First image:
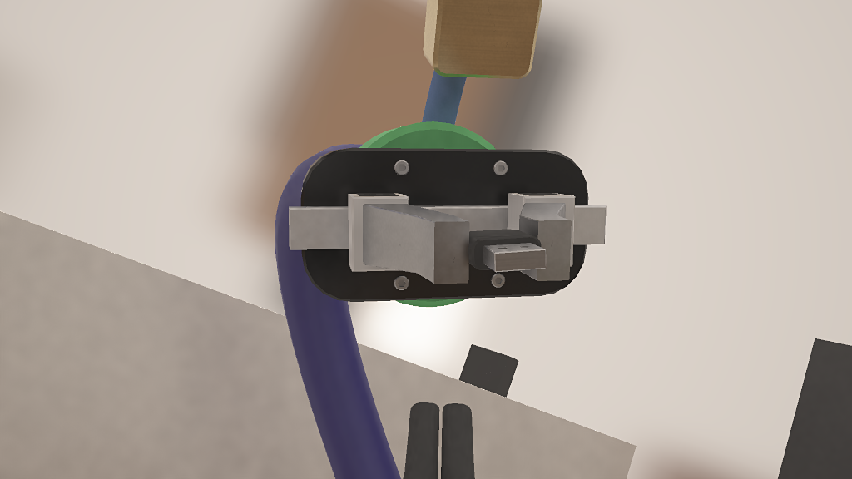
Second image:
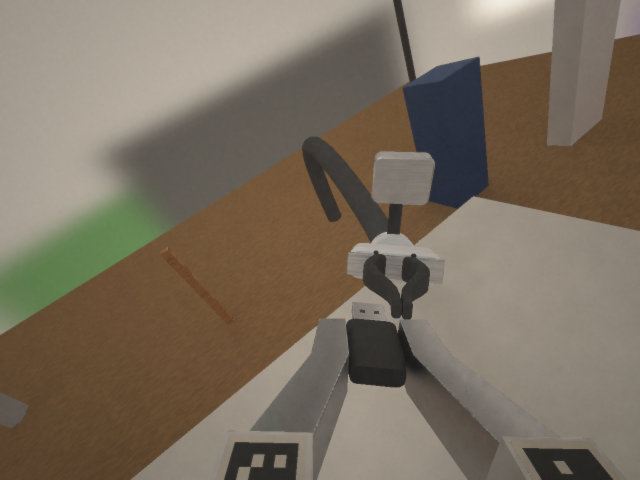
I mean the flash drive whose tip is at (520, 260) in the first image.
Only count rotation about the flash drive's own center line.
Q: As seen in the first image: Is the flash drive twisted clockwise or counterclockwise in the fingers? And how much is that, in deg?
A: 3.3° counterclockwise
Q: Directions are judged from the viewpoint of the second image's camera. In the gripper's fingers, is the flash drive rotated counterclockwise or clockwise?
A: clockwise
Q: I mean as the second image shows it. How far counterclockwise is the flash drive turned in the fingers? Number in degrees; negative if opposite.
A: -3.3
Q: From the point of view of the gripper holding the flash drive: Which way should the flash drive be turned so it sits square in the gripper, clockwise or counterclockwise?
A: counterclockwise
